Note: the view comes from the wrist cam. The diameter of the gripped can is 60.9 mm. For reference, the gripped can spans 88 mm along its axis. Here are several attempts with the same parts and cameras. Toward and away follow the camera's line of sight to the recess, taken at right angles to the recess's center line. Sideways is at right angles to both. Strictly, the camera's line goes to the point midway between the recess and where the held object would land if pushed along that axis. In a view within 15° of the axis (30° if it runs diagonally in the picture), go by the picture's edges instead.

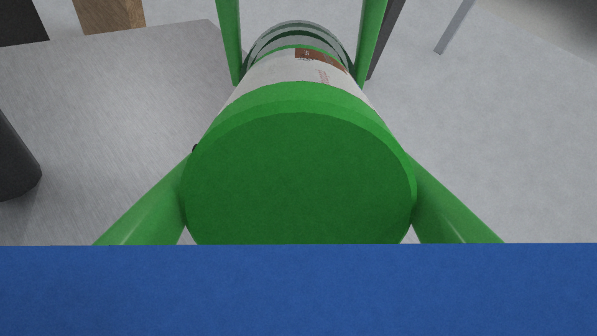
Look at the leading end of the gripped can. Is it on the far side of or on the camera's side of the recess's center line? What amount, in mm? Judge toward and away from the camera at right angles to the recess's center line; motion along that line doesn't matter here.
0.0 mm
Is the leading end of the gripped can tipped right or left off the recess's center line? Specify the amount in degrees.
0 degrees
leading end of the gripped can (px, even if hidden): x=297, y=106
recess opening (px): x=297, y=92

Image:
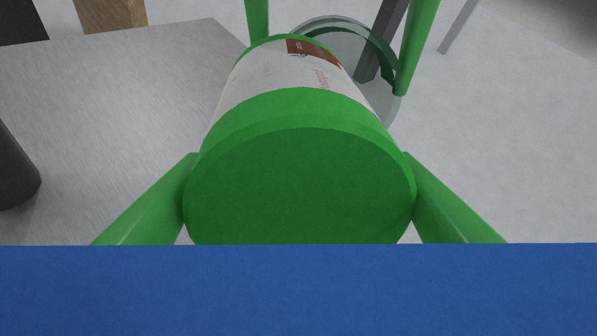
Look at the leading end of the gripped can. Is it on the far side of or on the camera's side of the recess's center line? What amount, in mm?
5.3 mm to the camera's side
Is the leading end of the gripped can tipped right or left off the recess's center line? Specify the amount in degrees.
3 degrees left
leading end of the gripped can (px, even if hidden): x=288, y=97
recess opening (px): x=334, y=97

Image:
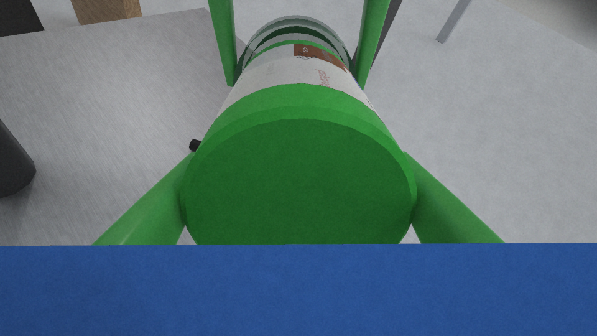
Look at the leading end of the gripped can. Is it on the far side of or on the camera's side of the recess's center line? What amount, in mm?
0.8 mm to the camera's side
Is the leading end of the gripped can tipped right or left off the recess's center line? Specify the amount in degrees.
1 degree left
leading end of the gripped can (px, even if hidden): x=296, y=102
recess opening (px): x=295, y=93

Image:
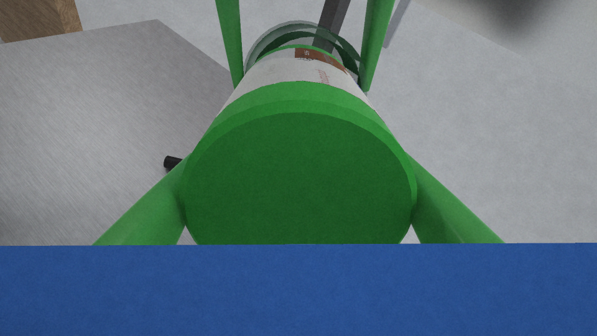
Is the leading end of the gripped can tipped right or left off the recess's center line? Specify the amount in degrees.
8 degrees right
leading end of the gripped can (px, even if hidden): x=297, y=106
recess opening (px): x=308, y=97

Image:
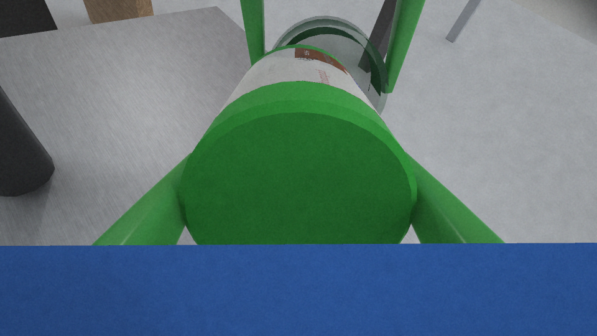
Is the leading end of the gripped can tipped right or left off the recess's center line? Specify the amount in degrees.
1 degree left
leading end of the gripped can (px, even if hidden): x=297, y=106
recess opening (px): x=324, y=94

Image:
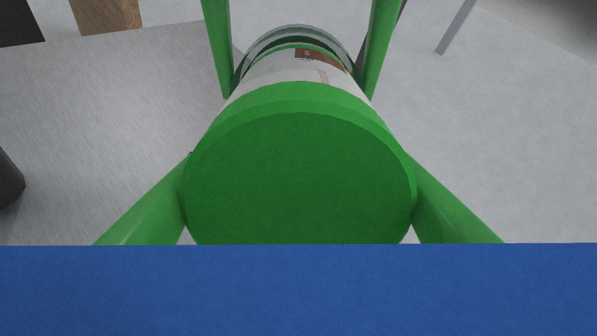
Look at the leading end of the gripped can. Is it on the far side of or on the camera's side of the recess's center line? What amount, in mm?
0.5 mm to the camera's side
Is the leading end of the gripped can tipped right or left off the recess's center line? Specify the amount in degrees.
0 degrees
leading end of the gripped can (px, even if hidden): x=297, y=106
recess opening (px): x=297, y=106

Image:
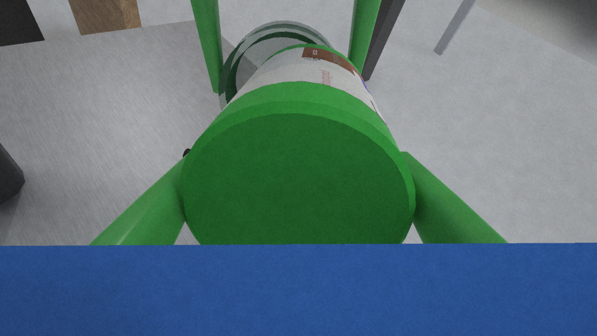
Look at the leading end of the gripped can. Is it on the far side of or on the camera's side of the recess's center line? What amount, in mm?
0.0 mm
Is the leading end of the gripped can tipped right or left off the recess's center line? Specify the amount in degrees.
4 degrees right
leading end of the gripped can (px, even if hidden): x=307, y=106
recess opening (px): x=283, y=99
